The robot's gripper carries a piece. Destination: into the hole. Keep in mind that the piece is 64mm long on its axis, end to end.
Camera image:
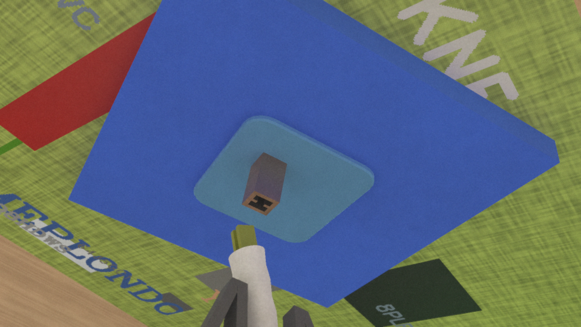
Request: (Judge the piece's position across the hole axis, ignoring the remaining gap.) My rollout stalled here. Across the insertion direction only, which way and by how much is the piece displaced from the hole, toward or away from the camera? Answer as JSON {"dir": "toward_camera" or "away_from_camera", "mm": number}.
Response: {"dir": "toward_camera", "mm": 1}
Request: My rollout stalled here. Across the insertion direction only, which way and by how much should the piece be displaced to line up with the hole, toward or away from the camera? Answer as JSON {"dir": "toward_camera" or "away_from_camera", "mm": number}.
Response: {"dir": "away_from_camera", "mm": 1}
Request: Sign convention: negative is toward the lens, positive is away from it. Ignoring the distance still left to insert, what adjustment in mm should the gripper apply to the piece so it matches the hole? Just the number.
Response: 1
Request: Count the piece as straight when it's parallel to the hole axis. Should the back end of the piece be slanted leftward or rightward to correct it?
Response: It should be slanted leftward.
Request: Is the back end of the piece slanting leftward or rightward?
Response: It slants rightward.
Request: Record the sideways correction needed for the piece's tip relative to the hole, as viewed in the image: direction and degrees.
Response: Right, 21°
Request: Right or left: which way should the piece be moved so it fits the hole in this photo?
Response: right
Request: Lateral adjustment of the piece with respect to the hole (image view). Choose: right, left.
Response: Right
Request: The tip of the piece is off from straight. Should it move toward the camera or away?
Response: away
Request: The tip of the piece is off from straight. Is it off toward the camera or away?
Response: toward
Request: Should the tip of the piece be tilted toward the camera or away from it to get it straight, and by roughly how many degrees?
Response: Away from the camera, 7°
